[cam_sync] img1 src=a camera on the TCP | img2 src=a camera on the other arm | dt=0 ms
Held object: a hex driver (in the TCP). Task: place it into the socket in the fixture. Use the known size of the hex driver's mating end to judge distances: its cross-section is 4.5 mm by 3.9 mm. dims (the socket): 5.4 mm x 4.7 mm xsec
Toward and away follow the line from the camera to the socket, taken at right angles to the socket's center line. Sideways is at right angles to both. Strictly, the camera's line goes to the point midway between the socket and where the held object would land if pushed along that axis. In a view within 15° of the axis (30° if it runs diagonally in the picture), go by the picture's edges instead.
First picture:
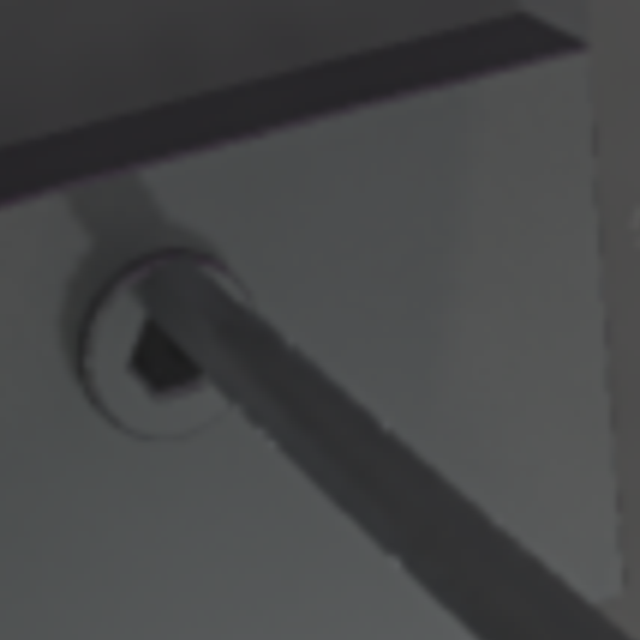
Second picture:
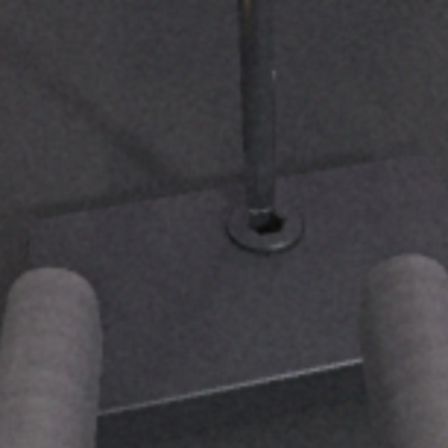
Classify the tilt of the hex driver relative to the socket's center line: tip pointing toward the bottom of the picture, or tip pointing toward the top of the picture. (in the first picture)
Up
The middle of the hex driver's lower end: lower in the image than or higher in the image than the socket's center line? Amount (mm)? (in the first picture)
Higher, 2.5 mm
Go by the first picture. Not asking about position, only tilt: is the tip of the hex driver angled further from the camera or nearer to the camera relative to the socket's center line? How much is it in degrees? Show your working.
Tip at [173, 290]
30 mm back along its center line: [399, 501]
If it were straight, that would be at [421, 493]
The difference has a component of 12.4 px nearer to the camera
At about 16.8 px/mm, that's 12.4 / 16.8 = 0.7 mm
Its rear end leans asin(0.7 / 30) = 1° that way, so its tip points further from the camera
Answer: Further, 1°
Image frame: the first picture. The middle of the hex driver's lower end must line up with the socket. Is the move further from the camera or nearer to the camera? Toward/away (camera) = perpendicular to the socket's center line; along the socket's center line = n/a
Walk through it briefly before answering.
The first picture: tip at [173, 290], socket at [176, 351]
The second picture: tip at [260, 202], socket at [265, 220]
Let g be the gap along the axis, d the offset away from the first picture's camera, and s the offset downward in the first picture
s ≈ -2.5 mm
In the first picture it looks -2.3 mm out along the axis: 0.52 g + 0.85 d + 0.01 s = -2.3
In the second picture it looks 2.6 mm out along the axis: 0.75 g - 0.37 d - 0.55 s = 2.6
Solving: g = 0.2 mm, d = -2.8 mm
Answer: Further
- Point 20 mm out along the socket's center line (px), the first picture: [330, 484]
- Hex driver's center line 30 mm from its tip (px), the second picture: [256, 25]
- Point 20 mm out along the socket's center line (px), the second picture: [269, 105]
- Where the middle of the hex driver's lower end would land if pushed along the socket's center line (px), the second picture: [260, 203]
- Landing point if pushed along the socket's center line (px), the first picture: [172, 289]
